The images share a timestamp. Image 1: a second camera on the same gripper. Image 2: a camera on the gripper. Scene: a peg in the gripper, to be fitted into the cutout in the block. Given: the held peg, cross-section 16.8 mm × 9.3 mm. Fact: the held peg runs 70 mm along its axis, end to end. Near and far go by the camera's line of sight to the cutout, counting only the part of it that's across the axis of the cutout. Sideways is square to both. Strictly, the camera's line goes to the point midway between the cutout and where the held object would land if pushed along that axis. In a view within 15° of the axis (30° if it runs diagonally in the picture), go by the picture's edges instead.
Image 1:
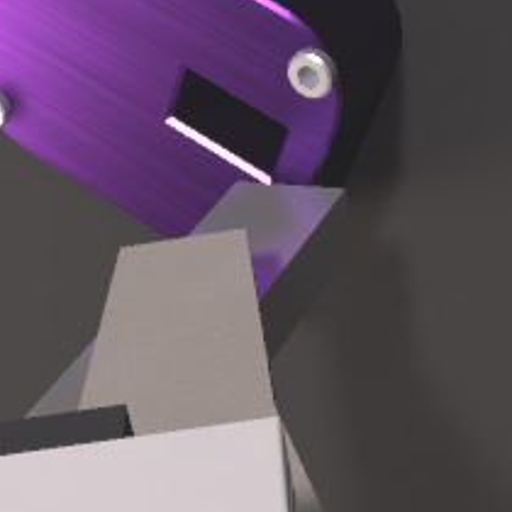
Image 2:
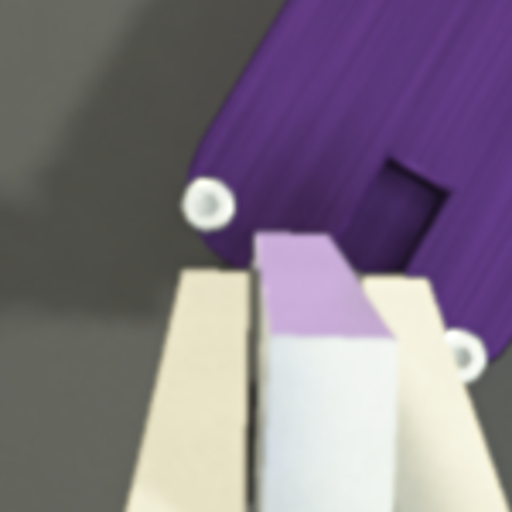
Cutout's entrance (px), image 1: (225,125)
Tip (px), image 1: (294,213)
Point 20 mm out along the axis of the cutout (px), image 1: (148,198)
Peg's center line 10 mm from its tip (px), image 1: (265,249)
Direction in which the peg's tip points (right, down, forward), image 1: [0.45, -0.55, 0.70]
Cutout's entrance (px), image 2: (388,229)
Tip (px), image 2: (289,298)
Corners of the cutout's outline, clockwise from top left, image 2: (389,155), (452,192), (386,304), (323,266)
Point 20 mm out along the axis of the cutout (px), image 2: (400,229)
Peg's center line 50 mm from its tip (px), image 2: (312,388)
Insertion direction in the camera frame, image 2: [0.02, 0.10, 0.99]
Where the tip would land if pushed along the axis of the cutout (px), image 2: (289,298)
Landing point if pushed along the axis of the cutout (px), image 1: (298,209)
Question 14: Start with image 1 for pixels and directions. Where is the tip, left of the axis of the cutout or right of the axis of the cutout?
Right
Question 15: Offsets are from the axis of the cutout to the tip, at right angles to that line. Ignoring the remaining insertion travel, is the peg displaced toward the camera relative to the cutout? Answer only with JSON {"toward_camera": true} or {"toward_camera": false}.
{"toward_camera": false}
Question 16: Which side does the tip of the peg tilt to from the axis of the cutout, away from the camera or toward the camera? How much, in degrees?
Away, 6 deg
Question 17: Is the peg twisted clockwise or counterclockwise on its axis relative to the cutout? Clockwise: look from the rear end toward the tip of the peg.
Counterclockwise
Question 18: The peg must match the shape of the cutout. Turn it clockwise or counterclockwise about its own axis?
Clockwise
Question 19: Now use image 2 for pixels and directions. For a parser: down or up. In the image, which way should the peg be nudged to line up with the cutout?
up
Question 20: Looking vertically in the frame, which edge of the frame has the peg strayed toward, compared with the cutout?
The bottom edge
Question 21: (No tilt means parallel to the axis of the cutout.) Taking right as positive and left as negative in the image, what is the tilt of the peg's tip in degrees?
-3°
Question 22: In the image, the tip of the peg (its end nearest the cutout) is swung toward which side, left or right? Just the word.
left
